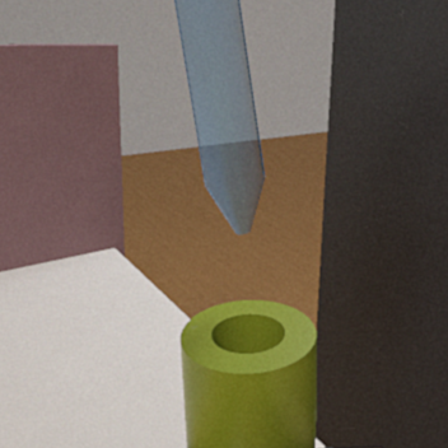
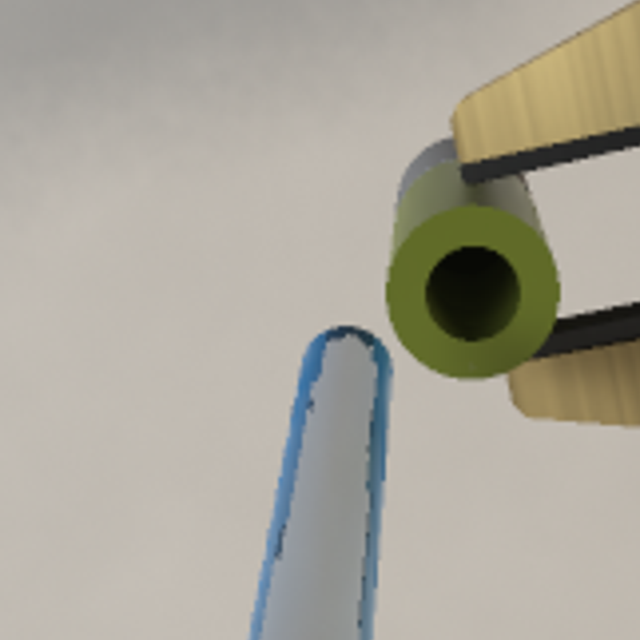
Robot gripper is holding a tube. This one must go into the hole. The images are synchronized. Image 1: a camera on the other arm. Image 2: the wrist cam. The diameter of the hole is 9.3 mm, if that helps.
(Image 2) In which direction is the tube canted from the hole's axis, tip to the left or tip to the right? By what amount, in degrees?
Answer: 0°
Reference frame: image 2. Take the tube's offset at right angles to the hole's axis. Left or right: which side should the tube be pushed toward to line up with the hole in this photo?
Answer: right
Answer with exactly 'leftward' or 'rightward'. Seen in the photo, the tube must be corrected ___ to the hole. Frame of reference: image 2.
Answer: rightward
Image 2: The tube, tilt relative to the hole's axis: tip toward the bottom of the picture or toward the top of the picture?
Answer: Up
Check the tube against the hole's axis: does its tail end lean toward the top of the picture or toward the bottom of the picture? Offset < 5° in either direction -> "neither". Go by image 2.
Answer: Down
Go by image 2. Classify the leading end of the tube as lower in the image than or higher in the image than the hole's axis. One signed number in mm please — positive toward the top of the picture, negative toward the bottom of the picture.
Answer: -4
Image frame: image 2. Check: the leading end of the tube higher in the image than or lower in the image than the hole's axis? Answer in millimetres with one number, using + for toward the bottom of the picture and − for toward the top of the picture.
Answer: +4
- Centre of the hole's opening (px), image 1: (248, 332)
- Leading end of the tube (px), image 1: (243, 231)
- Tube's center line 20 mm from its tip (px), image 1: (221, 92)
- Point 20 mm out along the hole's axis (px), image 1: (243, 179)
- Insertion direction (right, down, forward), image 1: [0.02, 0.97, 0.24]
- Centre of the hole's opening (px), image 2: (472, 293)
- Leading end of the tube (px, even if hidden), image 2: (350, 345)
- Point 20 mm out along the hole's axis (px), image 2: (476, 330)
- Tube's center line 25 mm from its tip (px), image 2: (338, 435)
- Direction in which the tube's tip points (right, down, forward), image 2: [0.05, -0.45, 0.89]
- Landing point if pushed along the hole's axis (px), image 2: (353, 329)
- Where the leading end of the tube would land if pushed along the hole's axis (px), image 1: (244, 288)
